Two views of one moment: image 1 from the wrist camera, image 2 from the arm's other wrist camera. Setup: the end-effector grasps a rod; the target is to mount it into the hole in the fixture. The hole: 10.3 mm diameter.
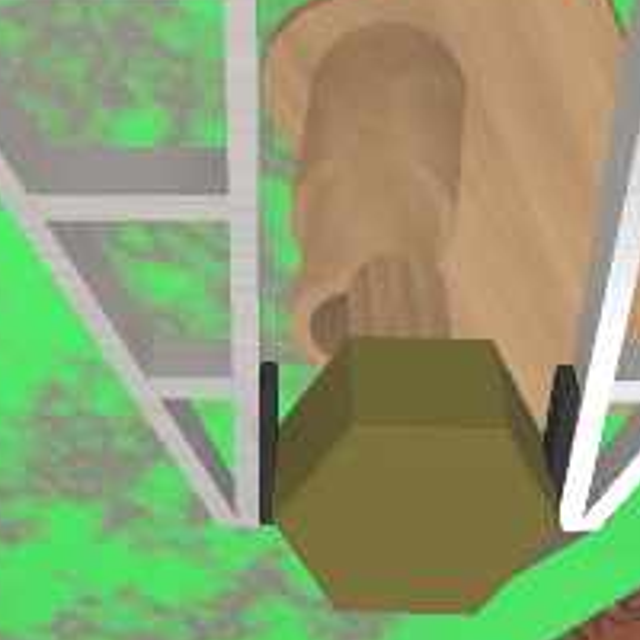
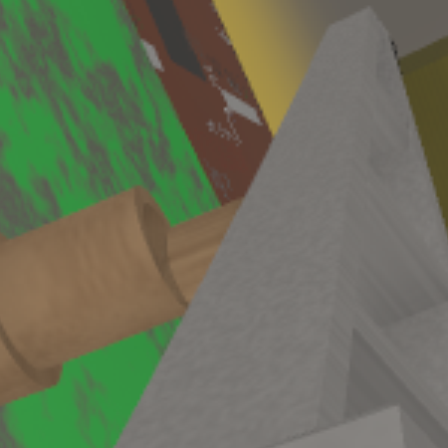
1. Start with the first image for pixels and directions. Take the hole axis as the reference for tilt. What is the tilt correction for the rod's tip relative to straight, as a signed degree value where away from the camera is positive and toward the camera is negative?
-9°

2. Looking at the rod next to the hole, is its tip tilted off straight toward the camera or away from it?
Its tip is tilted off away from the camera.

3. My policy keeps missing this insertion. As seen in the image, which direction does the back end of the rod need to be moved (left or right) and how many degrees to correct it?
Left, 6 degrees

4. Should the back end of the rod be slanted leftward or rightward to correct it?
It should be slanted leftward.

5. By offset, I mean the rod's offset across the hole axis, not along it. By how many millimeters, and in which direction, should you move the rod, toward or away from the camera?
8.1 mm away from the camera

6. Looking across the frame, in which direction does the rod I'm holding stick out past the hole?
To the right.

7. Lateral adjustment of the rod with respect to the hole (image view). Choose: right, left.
Left

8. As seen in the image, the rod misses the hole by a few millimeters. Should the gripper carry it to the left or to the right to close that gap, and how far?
To the left, 3.1 mm
